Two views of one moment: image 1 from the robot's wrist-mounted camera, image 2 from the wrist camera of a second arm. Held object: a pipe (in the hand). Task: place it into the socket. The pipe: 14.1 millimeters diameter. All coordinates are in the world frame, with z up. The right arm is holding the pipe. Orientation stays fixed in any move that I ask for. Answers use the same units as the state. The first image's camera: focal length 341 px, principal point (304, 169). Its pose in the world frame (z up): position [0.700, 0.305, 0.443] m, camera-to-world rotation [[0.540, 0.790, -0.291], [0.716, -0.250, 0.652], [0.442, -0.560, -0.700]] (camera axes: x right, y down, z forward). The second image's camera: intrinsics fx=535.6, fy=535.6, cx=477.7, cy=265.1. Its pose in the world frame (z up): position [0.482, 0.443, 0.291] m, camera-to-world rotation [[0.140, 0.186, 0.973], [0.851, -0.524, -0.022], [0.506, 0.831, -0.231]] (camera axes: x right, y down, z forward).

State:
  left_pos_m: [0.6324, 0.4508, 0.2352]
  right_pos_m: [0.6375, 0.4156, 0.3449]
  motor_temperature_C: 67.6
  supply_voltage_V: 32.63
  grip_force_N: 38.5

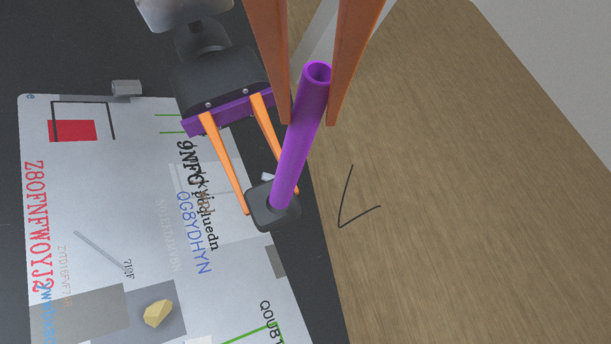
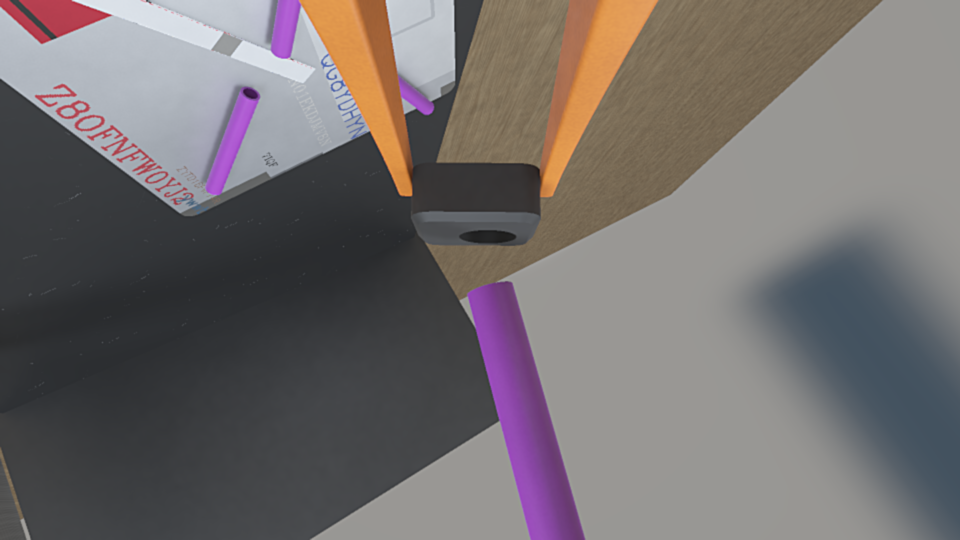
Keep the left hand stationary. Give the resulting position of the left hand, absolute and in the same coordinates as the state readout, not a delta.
[0.6324, 0.4508, 0.2352]
